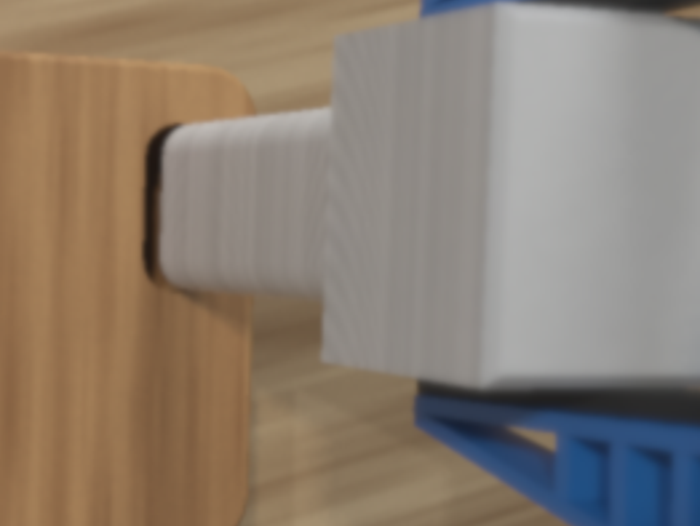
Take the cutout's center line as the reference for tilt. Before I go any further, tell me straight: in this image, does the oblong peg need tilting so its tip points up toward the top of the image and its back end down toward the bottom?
No
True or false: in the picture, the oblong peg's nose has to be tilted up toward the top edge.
False
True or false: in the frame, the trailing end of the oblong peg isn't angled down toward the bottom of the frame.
False
